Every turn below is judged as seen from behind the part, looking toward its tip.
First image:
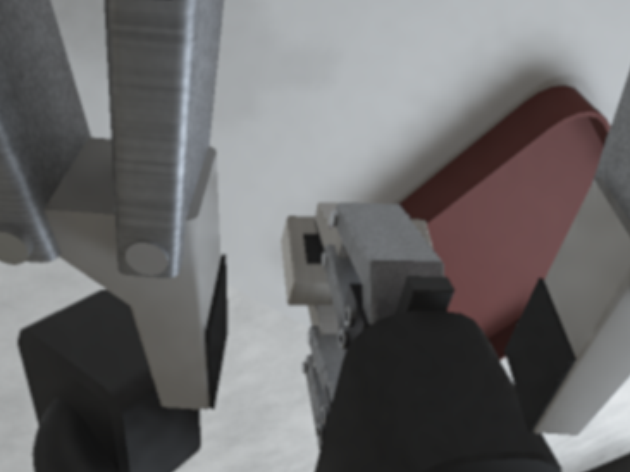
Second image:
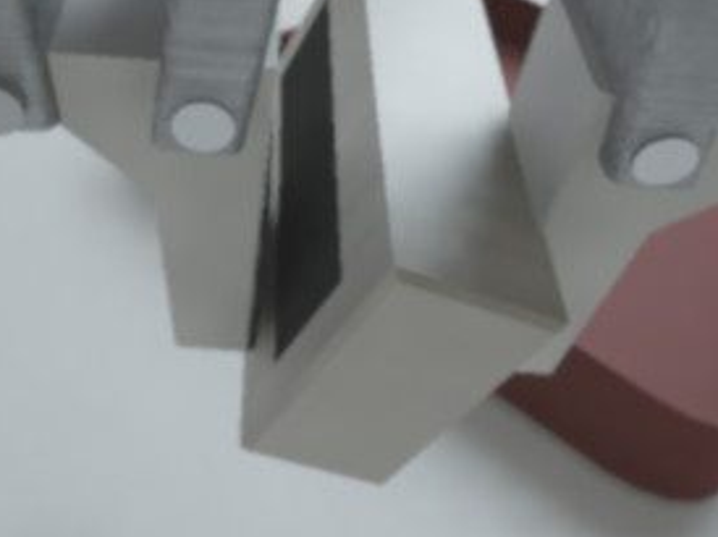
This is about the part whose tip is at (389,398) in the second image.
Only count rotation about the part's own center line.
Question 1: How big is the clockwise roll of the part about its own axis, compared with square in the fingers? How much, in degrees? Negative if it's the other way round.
-19.9
